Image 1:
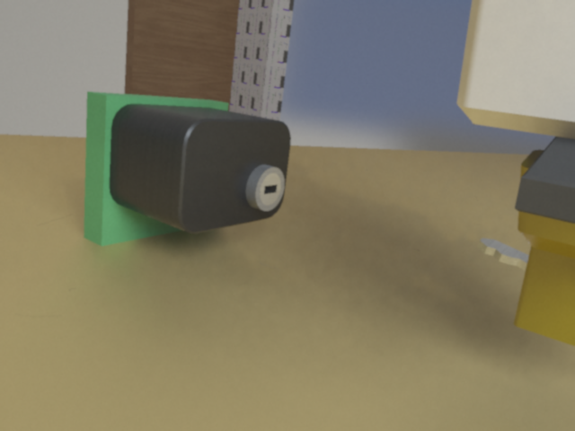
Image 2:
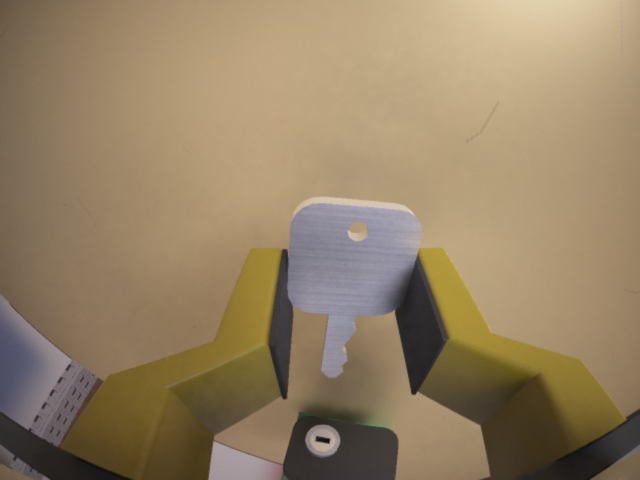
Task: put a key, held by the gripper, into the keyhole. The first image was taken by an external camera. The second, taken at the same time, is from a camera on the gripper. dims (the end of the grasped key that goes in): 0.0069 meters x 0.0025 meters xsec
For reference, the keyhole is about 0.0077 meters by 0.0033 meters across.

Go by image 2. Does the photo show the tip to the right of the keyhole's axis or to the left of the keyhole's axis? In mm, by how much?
2.6 mm left
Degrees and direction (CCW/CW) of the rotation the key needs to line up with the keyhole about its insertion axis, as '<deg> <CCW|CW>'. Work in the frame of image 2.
11 CW
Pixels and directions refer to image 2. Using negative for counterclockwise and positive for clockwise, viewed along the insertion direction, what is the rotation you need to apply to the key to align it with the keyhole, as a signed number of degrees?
+11°
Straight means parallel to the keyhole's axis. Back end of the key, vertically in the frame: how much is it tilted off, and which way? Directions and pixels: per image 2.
10°, up
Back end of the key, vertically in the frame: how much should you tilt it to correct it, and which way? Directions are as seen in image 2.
10°, down
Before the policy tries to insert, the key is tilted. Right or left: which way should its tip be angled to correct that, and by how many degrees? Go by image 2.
Right, 2 degrees
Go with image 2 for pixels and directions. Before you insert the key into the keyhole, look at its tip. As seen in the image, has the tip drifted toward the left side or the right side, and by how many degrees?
The left side, 2 degrees
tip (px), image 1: [479, 242]
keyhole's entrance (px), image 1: [270, 189]
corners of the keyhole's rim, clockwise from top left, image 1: [264, 186], [277, 184], [276, 192], [263, 194]
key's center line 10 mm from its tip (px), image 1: [511, 257]
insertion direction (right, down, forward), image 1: [-0.79, -0.25, 0.56]
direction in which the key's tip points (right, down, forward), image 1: [-0.76, -0.42, 0.50]
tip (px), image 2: [332, 374]
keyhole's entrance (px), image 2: [322, 439]
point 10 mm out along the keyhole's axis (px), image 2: [324, 435]
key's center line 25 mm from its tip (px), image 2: [344, 308]
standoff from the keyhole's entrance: 81.3 mm
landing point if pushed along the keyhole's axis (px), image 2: [317, 441]
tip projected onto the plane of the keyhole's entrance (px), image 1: [274, 184]
